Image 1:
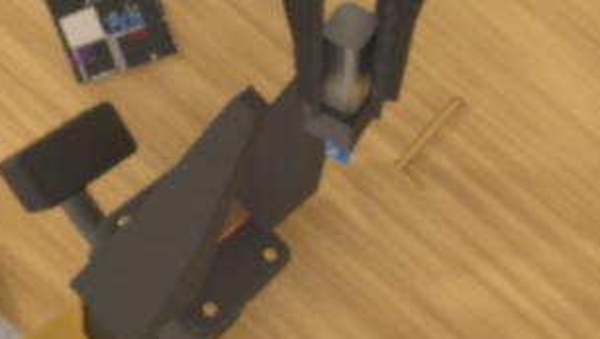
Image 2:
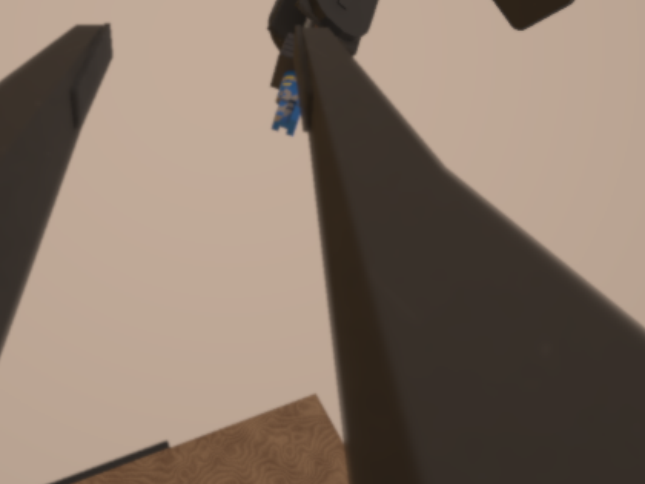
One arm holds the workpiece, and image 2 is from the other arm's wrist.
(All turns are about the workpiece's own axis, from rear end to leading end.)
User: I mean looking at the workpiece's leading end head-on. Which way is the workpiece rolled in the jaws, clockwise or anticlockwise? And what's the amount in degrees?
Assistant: anticlockwise, 29°

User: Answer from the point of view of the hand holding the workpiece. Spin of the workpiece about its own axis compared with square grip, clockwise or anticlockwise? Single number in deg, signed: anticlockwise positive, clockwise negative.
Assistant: -29

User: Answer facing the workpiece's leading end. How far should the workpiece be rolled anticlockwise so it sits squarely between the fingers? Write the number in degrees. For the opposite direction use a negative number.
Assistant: -29
